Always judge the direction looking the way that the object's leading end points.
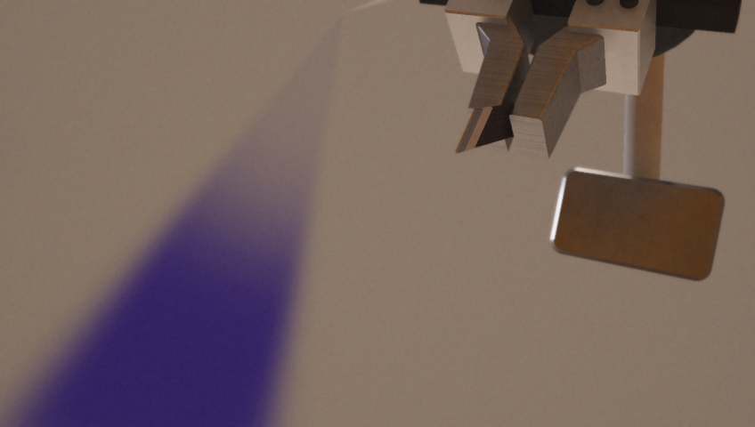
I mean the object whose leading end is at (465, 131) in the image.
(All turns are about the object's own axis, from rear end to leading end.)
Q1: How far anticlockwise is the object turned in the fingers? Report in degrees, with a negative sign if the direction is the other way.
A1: +17
